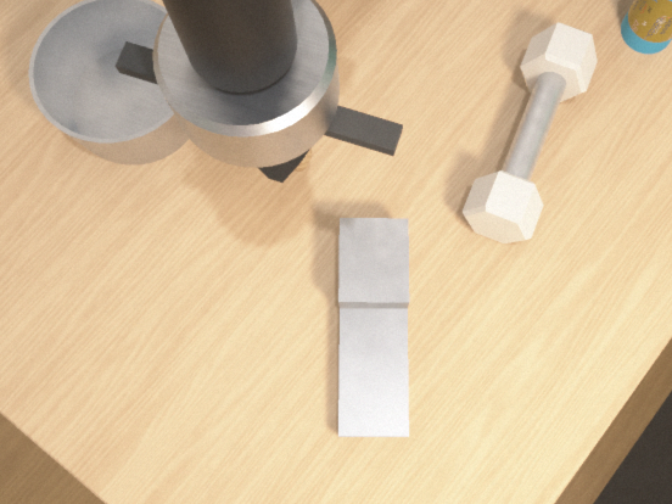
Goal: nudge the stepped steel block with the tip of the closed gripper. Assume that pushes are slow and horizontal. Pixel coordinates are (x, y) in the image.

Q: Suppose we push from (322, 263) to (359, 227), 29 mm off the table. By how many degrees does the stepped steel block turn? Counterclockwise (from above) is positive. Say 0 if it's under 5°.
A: -13
